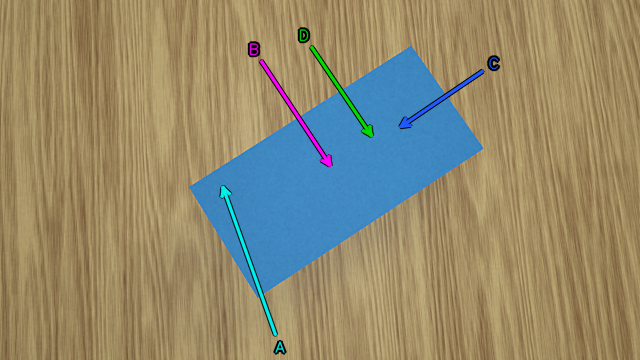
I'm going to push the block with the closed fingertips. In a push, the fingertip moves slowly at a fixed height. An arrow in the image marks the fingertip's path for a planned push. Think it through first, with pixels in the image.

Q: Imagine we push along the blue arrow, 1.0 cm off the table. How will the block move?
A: Center of mass: (335, 172)
Path: (482, 71) to (401, 126)
Looking along the push, its line passes 0.1 cm right of the center of mass.
That leaves almost no lever to turn it.
Answer: It slides along with almost no turn.
